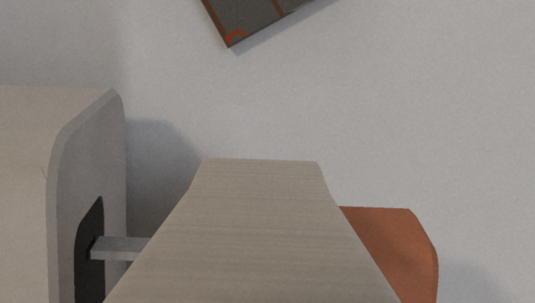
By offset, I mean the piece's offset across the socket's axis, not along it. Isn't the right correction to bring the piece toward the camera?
No
